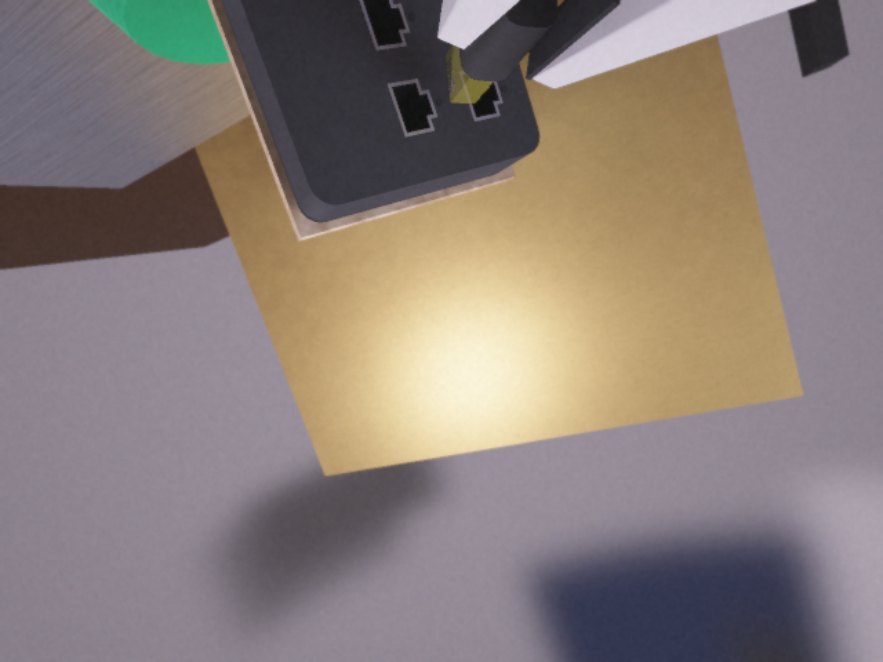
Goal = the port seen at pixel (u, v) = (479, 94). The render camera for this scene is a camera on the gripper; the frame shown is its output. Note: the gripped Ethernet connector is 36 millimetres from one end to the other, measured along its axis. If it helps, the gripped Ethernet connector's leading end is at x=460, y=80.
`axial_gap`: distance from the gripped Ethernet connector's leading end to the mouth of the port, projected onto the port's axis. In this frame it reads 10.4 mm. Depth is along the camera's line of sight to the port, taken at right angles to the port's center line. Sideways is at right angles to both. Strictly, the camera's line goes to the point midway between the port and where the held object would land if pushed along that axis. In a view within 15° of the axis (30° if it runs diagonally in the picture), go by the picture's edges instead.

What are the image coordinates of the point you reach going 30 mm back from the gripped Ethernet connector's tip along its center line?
x=512, y=7
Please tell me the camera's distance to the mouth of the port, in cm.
15.3 cm
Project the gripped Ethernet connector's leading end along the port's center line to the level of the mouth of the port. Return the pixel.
x=443, y=98
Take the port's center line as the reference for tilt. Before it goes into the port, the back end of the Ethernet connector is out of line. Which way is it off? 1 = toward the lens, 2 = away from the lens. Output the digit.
1
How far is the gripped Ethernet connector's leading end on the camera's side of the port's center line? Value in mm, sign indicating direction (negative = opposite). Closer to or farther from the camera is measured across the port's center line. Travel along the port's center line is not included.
10
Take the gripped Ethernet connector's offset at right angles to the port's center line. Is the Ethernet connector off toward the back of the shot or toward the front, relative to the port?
Toward the front
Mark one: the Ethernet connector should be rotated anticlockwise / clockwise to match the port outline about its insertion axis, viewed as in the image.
anticlockwise
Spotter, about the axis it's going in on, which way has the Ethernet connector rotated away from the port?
Clockwise
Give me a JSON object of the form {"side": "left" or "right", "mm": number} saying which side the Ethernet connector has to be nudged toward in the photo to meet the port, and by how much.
{"side": "right", "mm": 6}
